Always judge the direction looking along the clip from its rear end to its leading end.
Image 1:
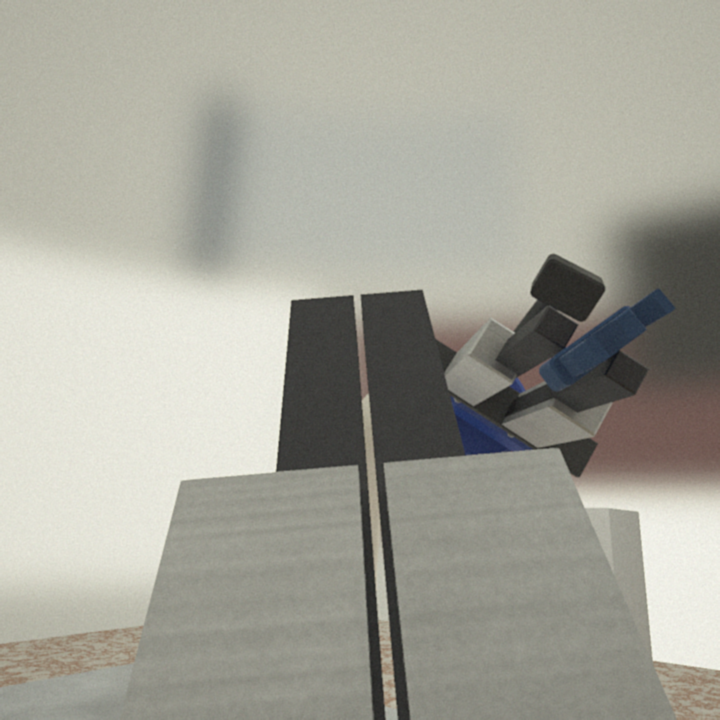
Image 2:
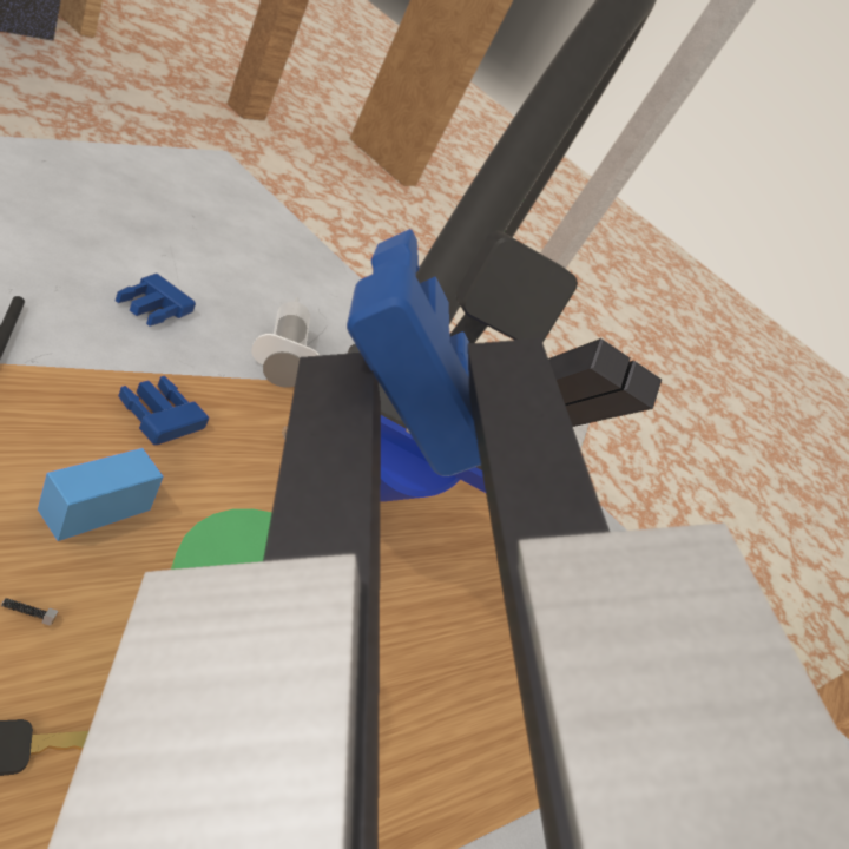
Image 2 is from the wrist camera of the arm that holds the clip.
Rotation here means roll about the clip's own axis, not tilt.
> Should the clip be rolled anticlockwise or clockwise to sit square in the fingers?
clockwise

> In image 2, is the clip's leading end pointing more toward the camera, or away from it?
away

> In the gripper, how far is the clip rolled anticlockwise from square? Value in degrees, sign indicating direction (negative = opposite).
+22
